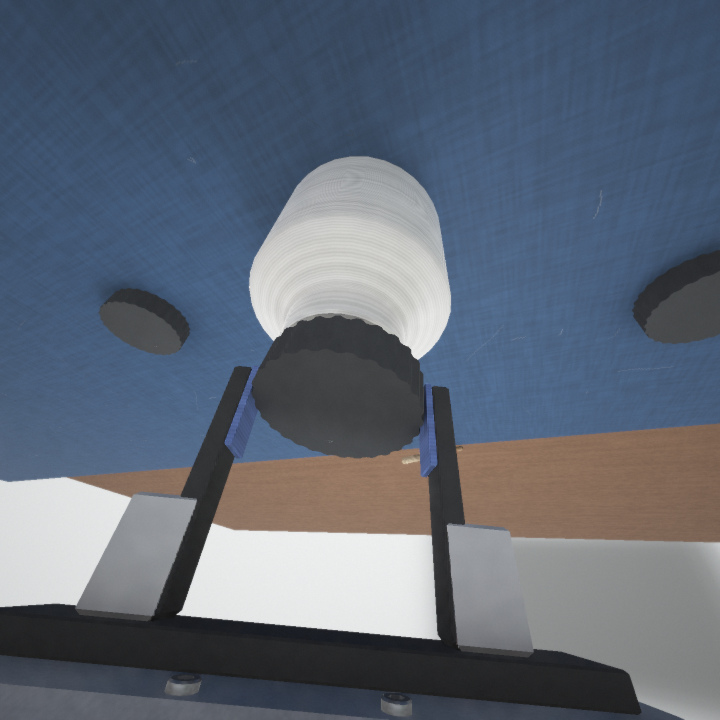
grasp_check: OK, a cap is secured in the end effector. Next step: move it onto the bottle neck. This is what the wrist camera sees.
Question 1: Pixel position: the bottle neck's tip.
[340, 359]

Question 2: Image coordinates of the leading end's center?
[344, 380]

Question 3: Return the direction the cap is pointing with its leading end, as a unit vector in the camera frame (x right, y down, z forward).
[0.14, -0.69, 0.71]

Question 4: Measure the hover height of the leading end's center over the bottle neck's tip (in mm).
13

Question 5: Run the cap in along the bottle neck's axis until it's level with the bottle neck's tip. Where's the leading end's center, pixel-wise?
[348, 353]

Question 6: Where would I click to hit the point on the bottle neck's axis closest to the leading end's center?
[336, 386]

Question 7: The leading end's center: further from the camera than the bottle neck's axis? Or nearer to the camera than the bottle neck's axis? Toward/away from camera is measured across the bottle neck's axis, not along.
Nearer

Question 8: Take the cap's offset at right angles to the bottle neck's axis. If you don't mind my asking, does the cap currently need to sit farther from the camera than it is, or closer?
farther

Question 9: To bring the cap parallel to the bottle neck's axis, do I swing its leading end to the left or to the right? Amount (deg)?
4.0° left

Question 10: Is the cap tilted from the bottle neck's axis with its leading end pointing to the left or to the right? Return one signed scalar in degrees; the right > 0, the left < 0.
+4.0

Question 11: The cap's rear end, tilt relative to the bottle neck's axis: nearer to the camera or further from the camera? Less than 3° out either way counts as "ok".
Nearer
